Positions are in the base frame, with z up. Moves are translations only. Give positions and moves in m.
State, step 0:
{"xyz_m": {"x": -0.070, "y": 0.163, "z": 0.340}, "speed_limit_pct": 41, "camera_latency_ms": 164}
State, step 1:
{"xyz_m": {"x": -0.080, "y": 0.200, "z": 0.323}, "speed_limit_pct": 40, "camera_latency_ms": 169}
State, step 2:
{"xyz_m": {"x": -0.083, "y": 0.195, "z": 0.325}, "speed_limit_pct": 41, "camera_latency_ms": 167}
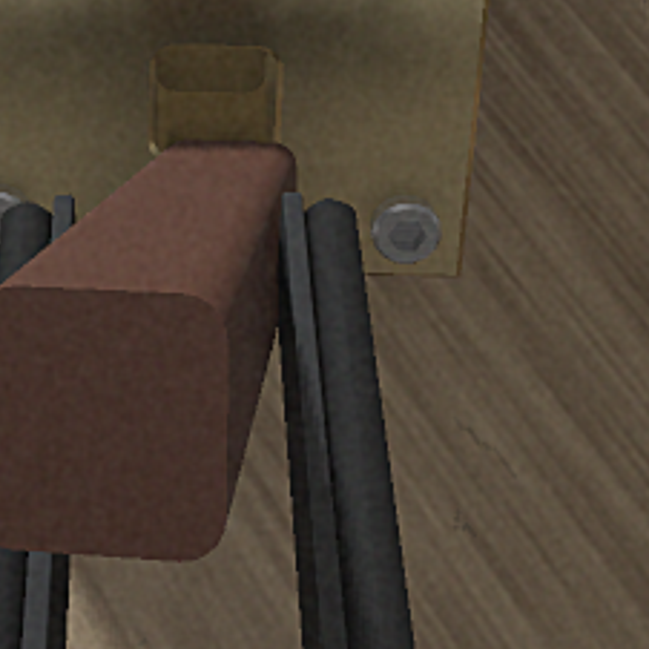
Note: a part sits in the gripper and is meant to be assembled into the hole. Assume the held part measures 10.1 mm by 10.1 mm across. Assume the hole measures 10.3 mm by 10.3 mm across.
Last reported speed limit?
41%

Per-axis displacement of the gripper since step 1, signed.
{"x": -0.003, "y": -0.005, "z": 0.002}

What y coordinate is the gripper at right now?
0.195 m
